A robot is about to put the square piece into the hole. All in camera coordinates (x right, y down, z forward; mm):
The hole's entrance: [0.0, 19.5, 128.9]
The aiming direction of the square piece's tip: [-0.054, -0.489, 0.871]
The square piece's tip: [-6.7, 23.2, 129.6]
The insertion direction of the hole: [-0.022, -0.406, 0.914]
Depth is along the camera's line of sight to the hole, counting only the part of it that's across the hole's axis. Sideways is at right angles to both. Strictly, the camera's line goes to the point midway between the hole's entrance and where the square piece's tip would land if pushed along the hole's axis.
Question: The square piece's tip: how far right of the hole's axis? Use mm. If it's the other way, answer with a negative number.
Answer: -6.7
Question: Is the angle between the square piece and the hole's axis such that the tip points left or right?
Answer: left
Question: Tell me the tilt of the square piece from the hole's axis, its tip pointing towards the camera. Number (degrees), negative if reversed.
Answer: 5
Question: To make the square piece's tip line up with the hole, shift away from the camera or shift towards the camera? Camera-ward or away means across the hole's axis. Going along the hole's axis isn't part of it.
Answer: towards
